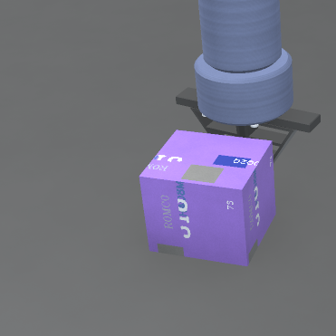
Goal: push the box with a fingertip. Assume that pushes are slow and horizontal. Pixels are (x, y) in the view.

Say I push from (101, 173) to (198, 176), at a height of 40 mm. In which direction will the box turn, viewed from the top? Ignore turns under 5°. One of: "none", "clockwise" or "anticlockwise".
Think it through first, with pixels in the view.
In the view, it goes mostly right.
The center of mass is at (210, 195). Projected to the push's height, it's at (208, 176).
The push's line passes through the center of mass.
Pushing right, through the center of mass, slides it with almost no turn.
Answer: none
